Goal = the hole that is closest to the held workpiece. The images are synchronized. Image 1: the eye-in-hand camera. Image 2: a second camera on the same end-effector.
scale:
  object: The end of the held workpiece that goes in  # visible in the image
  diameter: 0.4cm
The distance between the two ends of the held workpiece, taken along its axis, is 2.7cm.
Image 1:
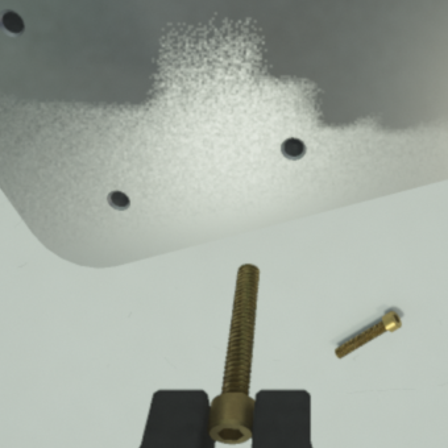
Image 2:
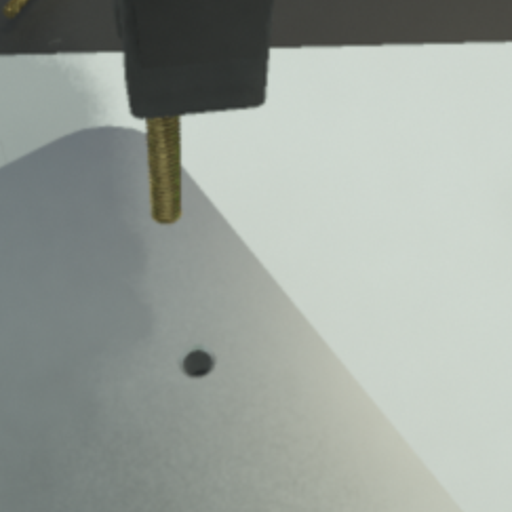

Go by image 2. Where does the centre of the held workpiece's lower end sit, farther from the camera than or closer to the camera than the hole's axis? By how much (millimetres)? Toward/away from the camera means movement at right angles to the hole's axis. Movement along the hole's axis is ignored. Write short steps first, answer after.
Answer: Image 2: tip at (166, 214), hole at (197, 361)
Image 1: tip at (248, 270), hole at (293, 149)
Let g be the gap along the axis, d the offset away from image 2's camera, and s the offset to the right in image 2
s ≈ 1.0 mm
In image 2 it looks 18.4 mm out along the axis: 0.49 g + 0.87 d - 0.01 s = 18.4
In image 1 it looks 22.0 mm out along the axis: 0.47 g - 0.22 d + 0.86 s = 22.0
Solving: g = 43.4 mm, d = -3.3 mm
Final answer: 3.3 mm closer
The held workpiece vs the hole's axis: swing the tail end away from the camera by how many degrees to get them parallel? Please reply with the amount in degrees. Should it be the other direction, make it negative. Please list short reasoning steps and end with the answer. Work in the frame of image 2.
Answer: If it were straight, the held workpiece would be seen about 40° from end-on
It's seen about 45° from end-on
Its tail end leans 45 - 40 = 5° farther from the camera, so its tip points closer to the camera
Final answer: -5
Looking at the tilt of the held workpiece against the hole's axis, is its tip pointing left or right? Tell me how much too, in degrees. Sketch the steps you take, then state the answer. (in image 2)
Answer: Tip at (166, 214)
10 mm back along its center line: (164, 153)
If it were straight, that would be at (152, 160)
The difference has a component of 13.1 px right
At about 8.68 px/mm, that's 13.1 / 8.68 = 1.5 mm
Its tail end leans asin(1.5 / 10) = 9° that way, so its tip points left
Final answer: 9 degrees left
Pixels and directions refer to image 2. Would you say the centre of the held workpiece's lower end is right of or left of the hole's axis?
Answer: Right
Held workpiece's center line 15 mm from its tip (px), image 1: (240, 349)
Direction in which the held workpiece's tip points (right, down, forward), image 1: [0.00, -0.58, 0.82]
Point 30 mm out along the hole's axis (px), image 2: (169, 258)
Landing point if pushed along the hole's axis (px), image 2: (207, 377)
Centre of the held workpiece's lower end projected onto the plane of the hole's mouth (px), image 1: (280, 152)
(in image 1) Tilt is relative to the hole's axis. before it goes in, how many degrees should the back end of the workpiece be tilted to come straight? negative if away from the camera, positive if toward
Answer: +7°
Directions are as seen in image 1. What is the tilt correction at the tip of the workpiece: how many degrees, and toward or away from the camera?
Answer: 7° away from the camera
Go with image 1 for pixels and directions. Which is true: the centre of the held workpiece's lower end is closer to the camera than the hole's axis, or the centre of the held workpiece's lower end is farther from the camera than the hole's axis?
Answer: Farther
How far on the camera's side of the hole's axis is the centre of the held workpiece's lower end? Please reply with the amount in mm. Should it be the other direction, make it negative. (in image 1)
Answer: -1.9
